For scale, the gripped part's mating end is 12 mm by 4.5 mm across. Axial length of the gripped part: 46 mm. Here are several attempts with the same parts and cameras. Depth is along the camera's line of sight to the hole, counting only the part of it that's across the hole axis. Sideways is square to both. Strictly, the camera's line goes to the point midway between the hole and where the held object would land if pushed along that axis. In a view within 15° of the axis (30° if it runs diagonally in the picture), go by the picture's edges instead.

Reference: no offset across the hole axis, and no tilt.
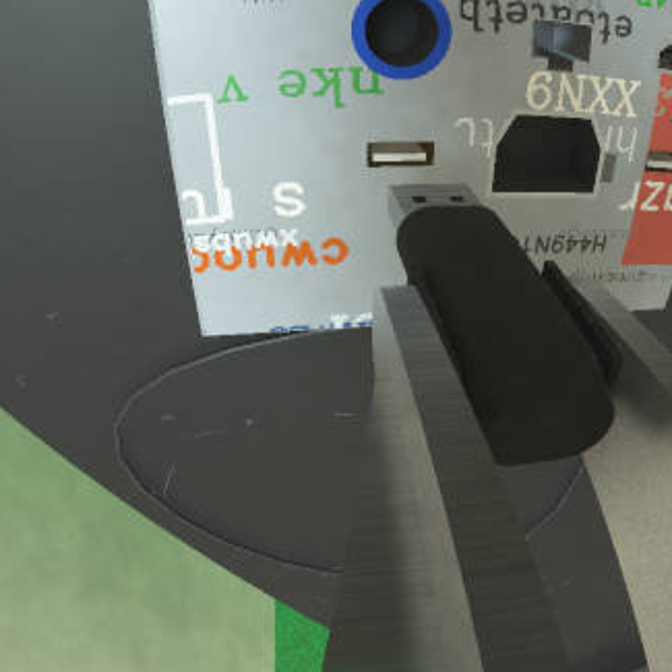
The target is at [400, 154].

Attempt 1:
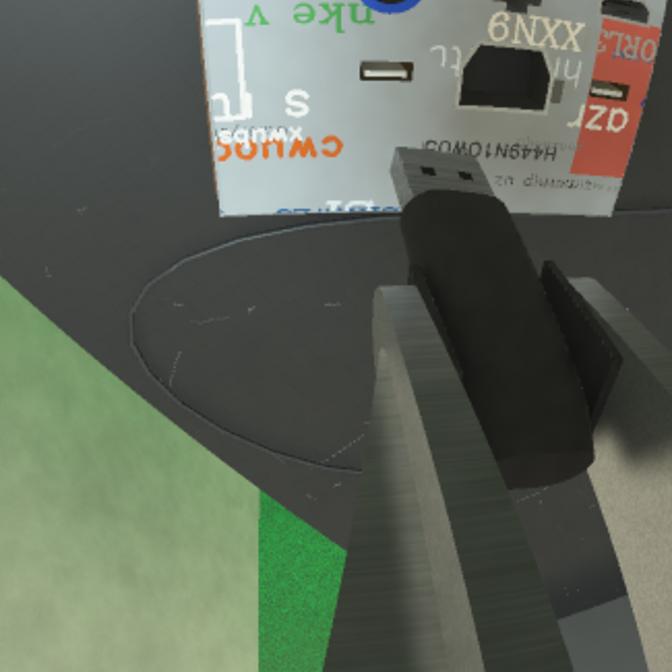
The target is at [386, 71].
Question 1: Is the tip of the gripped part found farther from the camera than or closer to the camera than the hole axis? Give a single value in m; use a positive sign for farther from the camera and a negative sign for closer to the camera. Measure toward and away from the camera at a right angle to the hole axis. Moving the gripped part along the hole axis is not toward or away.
-0.0041

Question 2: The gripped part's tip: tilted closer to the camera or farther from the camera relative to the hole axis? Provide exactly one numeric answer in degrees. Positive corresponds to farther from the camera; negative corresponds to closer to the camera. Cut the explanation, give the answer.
-6

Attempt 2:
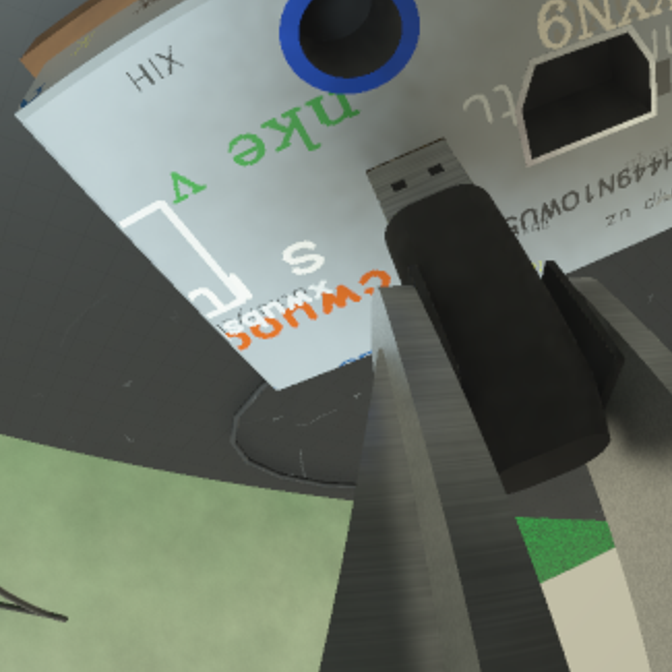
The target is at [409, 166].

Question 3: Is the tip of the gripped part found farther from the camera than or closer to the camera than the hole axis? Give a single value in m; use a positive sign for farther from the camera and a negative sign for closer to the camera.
-0.0001

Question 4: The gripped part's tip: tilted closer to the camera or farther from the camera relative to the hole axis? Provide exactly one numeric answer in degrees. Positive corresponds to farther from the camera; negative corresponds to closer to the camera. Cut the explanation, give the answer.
0

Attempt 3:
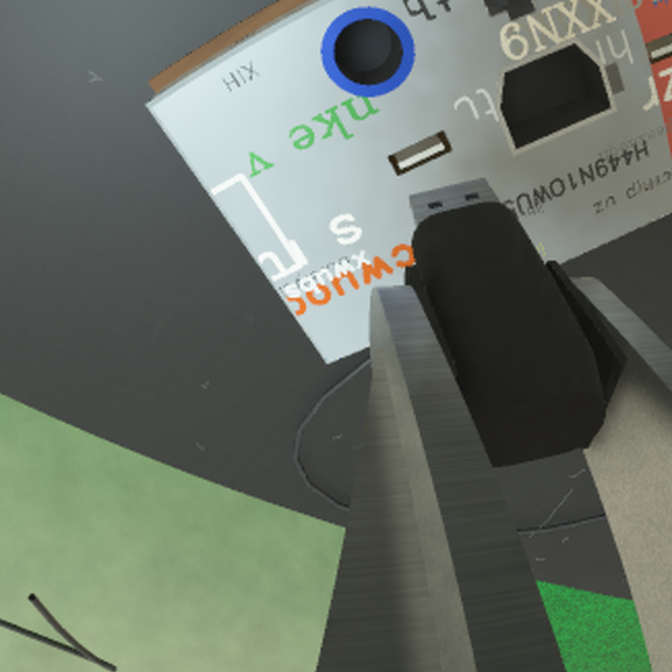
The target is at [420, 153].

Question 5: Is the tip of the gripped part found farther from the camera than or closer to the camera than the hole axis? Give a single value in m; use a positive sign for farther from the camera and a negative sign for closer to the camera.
-0.0021

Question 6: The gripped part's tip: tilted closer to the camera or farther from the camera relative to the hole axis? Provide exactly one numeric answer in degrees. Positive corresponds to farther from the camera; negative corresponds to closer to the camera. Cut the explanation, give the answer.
2

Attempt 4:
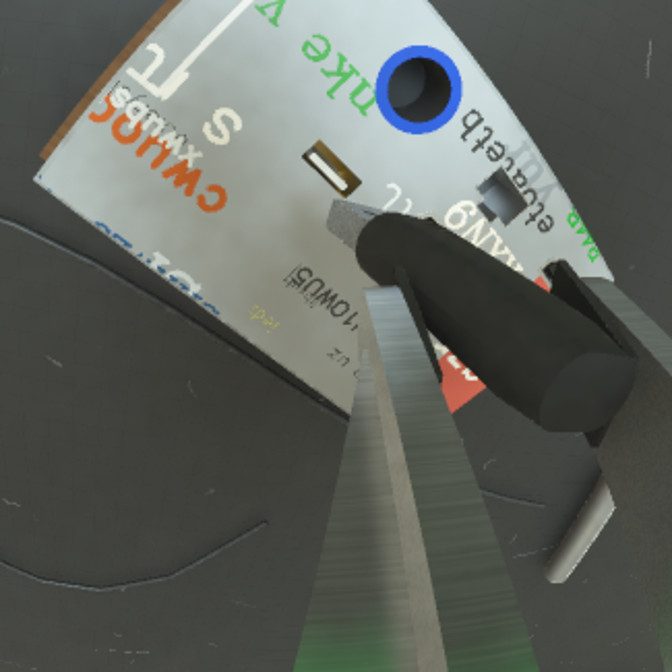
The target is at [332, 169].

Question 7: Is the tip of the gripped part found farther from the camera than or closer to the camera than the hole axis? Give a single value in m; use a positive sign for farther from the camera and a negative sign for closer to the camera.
0.0000

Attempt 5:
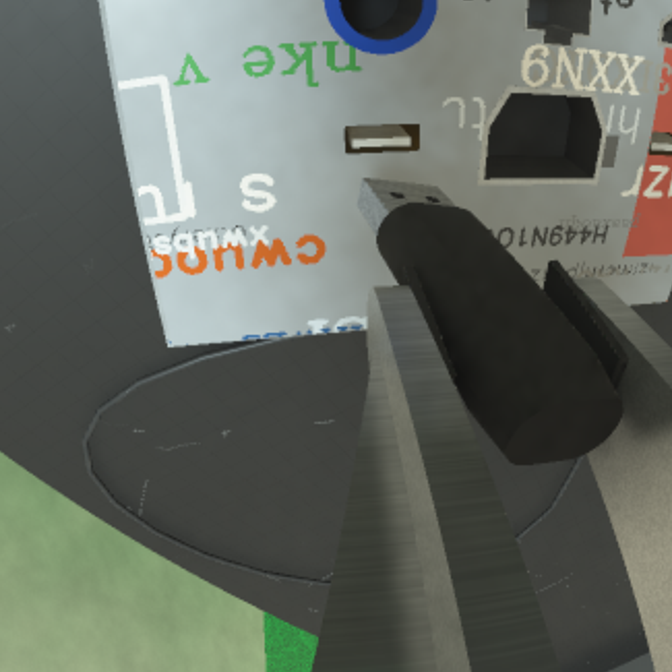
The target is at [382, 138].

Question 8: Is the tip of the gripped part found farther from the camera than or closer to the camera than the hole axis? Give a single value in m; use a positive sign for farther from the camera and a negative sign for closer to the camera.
0.0043

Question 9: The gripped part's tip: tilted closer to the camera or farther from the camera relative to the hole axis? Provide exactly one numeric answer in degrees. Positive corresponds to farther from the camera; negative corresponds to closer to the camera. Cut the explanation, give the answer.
-4

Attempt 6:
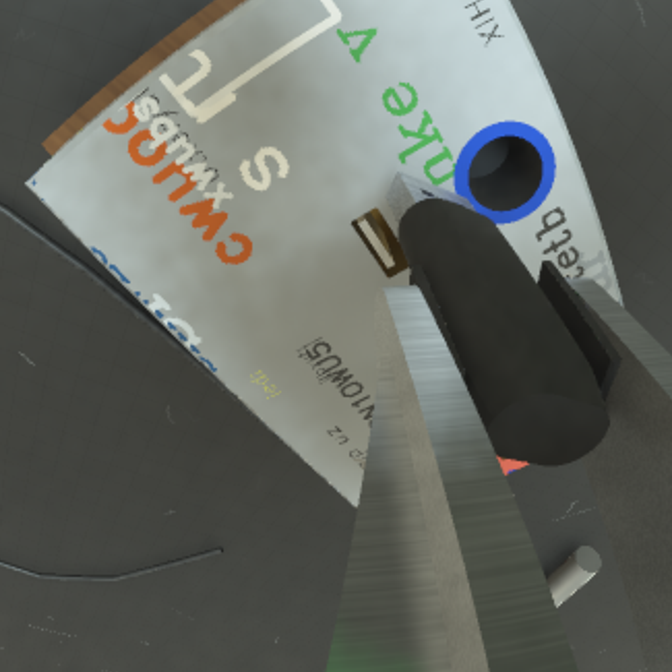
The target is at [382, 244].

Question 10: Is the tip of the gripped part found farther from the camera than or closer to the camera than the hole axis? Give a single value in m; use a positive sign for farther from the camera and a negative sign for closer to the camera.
-0.0048

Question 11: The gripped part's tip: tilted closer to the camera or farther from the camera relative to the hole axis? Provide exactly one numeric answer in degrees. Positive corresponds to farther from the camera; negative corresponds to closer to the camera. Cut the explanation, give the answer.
0

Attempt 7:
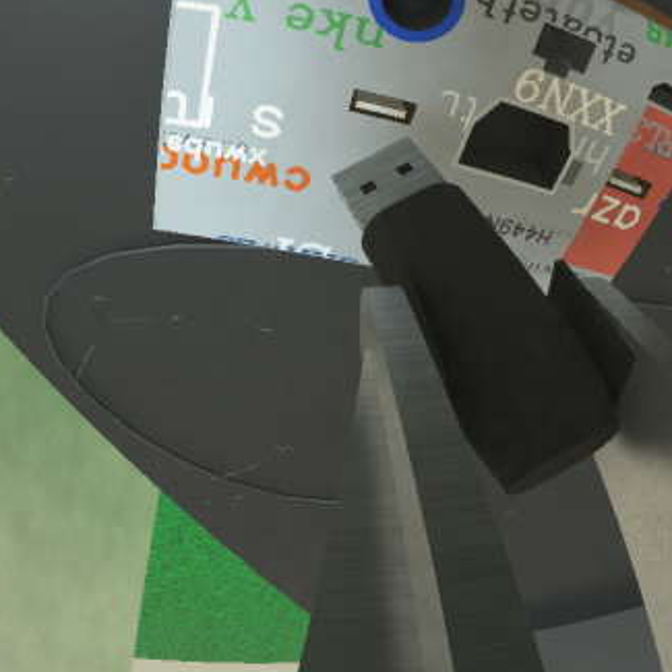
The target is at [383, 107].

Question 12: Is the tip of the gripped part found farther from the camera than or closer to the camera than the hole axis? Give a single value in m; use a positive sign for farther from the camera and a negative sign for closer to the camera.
-0.0051

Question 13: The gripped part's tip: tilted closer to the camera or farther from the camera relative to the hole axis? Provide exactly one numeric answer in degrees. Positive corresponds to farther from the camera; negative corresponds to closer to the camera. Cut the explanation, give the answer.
-10
